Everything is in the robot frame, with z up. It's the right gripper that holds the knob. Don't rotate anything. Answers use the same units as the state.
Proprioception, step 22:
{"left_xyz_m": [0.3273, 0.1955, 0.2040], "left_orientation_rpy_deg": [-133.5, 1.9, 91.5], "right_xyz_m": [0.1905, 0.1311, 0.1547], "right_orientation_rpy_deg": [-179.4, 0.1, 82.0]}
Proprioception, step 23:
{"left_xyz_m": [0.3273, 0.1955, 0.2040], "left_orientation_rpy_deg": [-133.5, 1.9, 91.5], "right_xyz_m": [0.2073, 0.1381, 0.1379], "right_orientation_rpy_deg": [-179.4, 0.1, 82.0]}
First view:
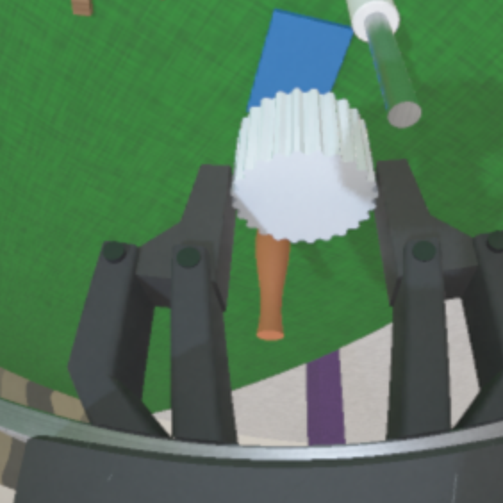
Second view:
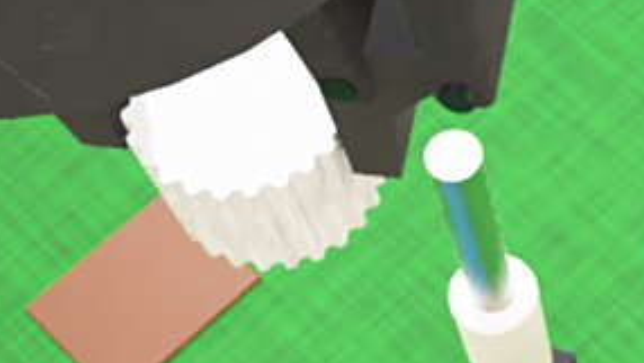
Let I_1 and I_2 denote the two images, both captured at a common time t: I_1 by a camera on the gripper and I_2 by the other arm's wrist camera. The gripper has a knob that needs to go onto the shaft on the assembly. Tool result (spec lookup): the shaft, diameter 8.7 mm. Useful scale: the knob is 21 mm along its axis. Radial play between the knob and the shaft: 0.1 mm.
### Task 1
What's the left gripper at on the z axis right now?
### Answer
0.2040

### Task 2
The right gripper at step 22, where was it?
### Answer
[0.1905, 0.1311, 0.1547]
